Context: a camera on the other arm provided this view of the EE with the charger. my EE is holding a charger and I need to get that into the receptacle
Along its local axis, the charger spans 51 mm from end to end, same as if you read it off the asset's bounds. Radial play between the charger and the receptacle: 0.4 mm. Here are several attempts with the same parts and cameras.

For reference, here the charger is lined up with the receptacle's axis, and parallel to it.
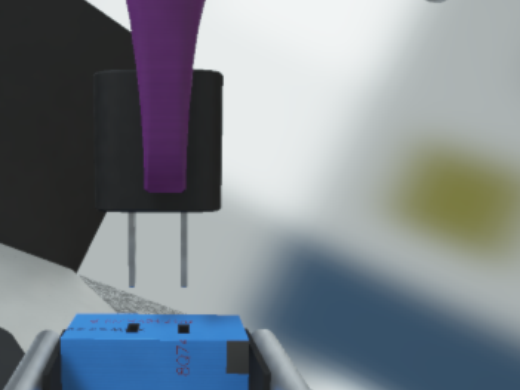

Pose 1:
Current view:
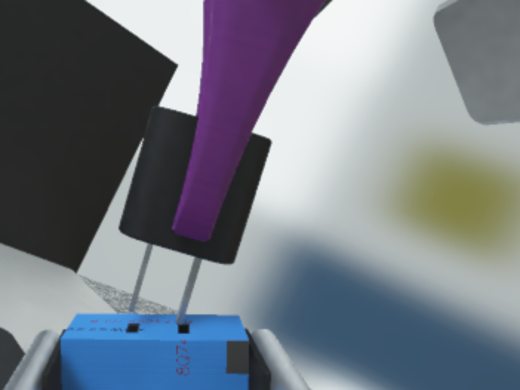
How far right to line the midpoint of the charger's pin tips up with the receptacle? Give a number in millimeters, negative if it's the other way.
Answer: 0.7
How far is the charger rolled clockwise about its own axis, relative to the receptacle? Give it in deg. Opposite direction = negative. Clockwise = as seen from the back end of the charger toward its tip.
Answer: 0
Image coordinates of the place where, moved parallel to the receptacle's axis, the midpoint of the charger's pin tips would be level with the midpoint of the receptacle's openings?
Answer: (155, 322)

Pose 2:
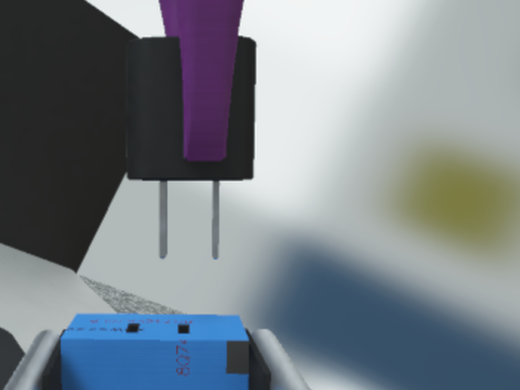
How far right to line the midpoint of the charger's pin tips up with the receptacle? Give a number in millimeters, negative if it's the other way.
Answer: -7.6
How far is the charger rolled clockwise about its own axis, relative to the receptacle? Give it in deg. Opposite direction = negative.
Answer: 2
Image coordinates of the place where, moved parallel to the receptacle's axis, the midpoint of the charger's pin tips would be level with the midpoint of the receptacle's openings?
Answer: (188, 328)

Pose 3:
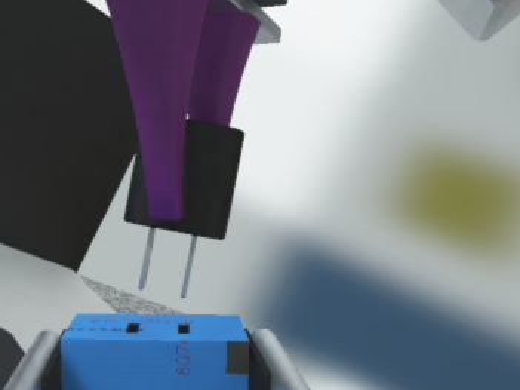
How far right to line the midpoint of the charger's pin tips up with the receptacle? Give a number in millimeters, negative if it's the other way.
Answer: -1.1
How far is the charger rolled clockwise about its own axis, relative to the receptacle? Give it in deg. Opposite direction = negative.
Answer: 3
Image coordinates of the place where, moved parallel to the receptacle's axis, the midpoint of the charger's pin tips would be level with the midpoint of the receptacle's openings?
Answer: (162, 300)

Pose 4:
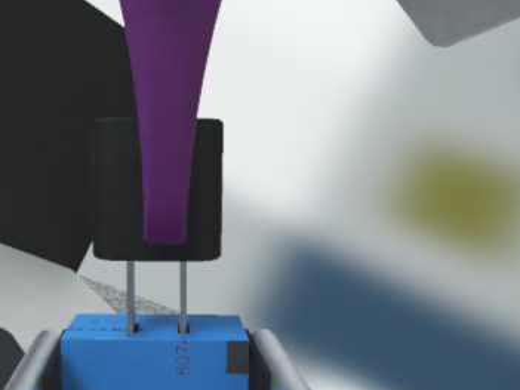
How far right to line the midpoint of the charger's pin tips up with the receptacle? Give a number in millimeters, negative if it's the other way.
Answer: 0.4
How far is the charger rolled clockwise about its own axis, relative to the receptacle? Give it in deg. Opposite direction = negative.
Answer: 0
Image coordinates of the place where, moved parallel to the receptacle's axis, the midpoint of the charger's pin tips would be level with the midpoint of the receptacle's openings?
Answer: (156, 333)

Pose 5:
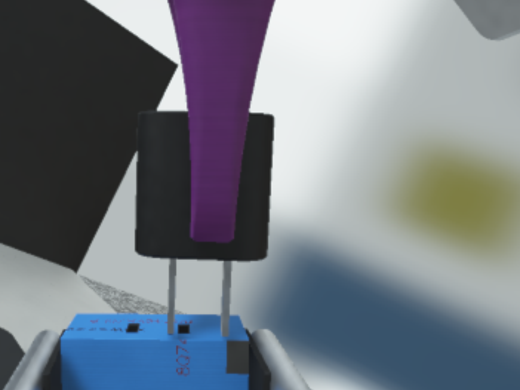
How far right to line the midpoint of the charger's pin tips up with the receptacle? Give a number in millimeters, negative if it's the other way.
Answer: -9.6
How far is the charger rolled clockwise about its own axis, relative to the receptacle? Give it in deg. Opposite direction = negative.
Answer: 1
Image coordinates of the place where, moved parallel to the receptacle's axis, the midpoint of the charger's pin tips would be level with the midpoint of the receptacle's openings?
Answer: (197, 337)

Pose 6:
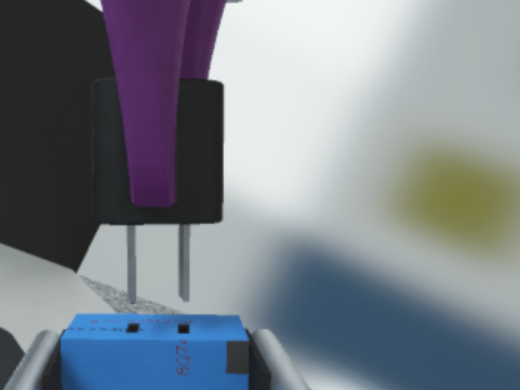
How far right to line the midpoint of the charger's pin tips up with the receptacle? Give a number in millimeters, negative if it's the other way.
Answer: 0.1
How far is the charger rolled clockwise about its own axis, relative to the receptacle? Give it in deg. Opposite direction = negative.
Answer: -10
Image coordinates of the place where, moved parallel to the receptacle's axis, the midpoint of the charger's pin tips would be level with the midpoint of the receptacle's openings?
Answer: (158, 334)

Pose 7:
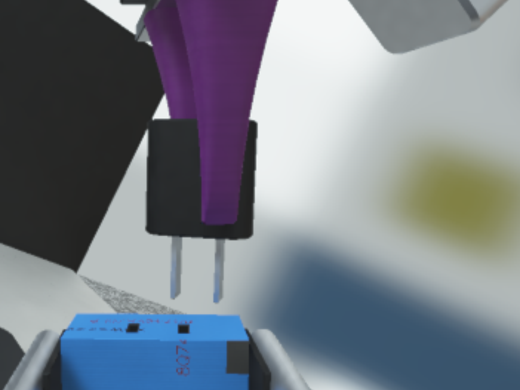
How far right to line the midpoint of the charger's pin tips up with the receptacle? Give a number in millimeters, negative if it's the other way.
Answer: -10.2
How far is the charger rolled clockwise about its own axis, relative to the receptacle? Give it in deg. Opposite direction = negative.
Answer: 15
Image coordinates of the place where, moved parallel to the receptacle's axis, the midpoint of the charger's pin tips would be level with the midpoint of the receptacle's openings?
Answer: (196, 305)
